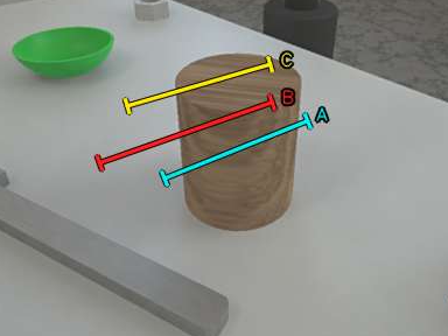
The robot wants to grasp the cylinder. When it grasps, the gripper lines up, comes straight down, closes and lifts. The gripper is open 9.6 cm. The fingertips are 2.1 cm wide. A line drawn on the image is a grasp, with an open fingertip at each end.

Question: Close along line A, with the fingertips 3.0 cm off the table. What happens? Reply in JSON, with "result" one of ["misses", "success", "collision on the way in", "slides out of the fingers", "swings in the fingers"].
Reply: {"result": "success"}
